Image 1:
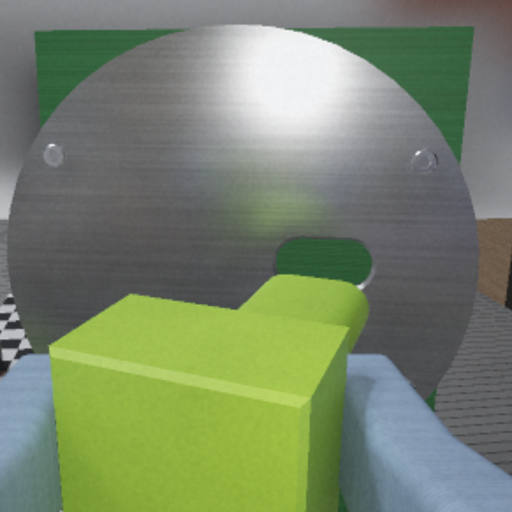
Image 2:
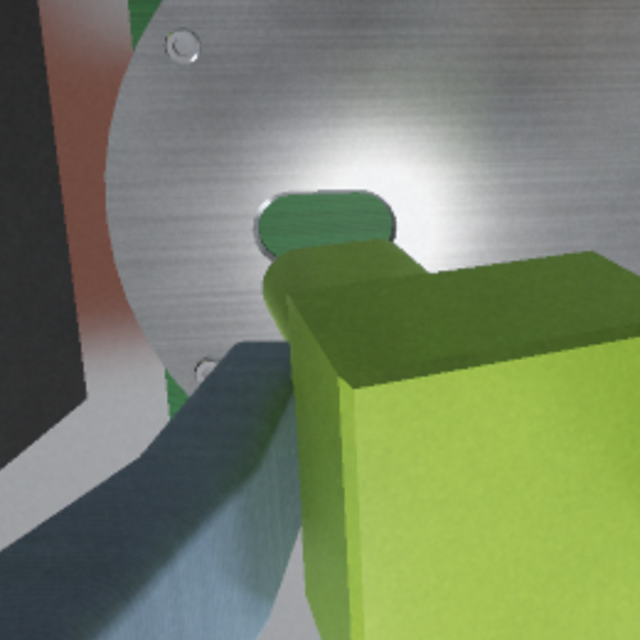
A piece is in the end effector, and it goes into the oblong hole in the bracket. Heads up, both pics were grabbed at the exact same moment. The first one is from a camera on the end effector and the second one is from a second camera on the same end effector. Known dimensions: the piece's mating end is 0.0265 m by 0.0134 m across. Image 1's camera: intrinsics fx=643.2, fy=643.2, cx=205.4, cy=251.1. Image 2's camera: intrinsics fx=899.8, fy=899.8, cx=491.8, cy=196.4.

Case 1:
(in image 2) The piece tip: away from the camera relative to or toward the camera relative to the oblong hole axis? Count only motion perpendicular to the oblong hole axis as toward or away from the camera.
toward
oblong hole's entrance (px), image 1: (323, 264)
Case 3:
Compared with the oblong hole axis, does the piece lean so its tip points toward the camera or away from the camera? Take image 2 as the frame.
away
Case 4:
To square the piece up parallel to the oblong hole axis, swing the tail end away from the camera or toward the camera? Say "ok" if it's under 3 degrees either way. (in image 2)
away
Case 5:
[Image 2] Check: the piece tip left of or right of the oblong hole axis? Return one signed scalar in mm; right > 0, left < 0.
3.5
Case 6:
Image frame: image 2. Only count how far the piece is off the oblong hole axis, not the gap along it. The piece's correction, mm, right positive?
-3.5 mm
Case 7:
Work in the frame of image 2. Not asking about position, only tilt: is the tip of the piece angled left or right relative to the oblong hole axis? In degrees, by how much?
left, 15 degrees
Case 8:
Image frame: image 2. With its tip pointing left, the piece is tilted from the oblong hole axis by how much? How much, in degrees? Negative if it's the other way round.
15
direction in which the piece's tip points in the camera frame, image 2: [-0.40, -0.21, 0.89]
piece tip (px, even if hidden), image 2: (337, 278)
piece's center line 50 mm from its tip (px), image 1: (244, 396)
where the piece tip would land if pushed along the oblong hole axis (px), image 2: (343, 227)
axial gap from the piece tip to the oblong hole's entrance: 32.0 mm
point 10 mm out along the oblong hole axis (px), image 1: (325, 274)
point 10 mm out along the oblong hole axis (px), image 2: (323, 243)
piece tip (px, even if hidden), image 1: (314, 302)
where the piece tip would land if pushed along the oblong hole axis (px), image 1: (311, 264)
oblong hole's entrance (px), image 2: (325, 228)
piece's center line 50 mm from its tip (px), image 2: (434, 396)
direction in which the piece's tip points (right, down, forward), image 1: [0.40, -0.26, 0.88]
